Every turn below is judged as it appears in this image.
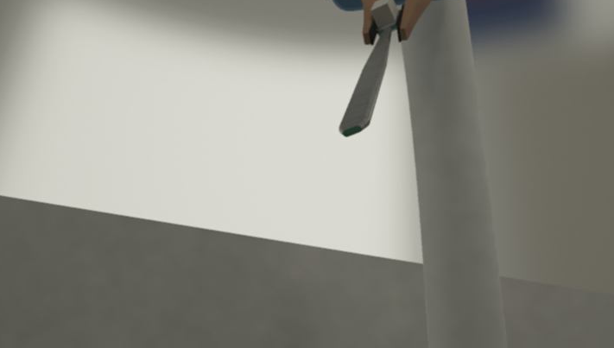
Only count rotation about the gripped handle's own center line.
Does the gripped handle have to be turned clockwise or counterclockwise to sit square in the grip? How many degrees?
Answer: Clockwise, 17°
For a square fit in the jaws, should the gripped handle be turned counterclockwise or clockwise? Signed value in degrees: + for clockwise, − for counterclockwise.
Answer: +17
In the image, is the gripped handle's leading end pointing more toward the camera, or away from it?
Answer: Toward
